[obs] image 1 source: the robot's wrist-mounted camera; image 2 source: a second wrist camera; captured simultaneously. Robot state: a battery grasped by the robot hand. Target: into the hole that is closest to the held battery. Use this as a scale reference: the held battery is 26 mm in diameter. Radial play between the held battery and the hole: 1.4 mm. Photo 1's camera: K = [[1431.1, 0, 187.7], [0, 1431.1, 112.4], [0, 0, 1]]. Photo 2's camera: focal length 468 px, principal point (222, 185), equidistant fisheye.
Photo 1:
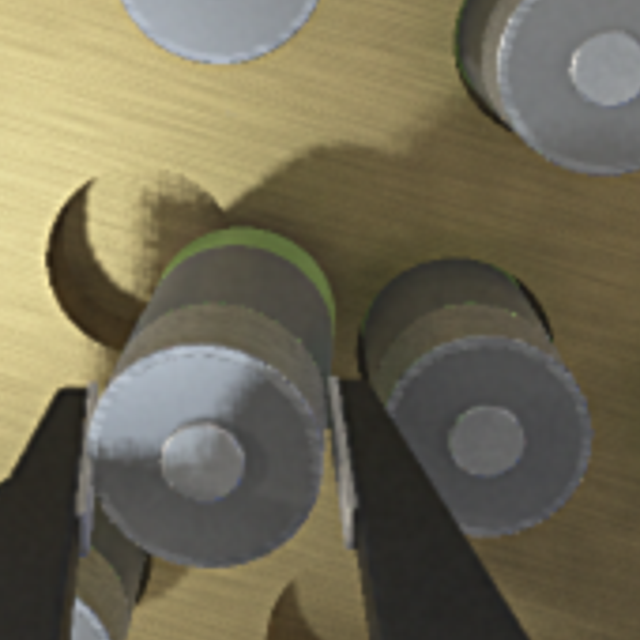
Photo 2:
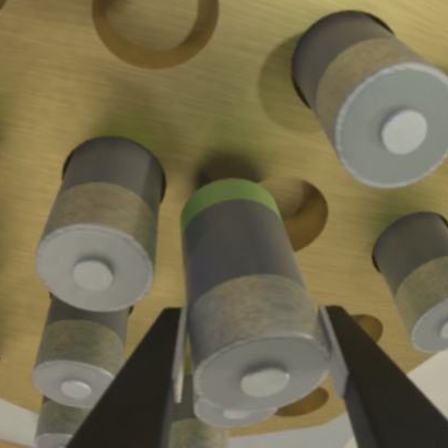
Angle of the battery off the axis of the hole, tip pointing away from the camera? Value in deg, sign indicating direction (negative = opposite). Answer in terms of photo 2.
+1
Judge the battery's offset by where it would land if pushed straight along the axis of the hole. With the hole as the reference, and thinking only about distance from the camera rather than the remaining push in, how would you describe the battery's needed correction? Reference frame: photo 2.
Further from the camera
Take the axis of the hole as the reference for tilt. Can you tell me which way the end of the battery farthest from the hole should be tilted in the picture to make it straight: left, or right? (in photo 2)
Left
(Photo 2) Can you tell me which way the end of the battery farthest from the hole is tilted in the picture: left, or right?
Right
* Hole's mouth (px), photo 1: (142, 261)
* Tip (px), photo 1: (244, 315)
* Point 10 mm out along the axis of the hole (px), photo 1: (134, 279)
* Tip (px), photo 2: (228, 220)
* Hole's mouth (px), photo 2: (279, 219)
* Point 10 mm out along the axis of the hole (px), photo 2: (285, 241)
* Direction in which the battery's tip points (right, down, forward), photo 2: [-0.12, -0.53, 0.84]
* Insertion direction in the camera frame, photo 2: [-0.06, -0.55, 0.83]
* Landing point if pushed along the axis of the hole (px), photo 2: (226, 203)
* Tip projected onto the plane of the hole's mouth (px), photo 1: (245, 301)
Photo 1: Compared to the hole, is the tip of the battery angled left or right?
Right.
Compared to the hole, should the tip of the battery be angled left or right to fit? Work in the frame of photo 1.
Left.
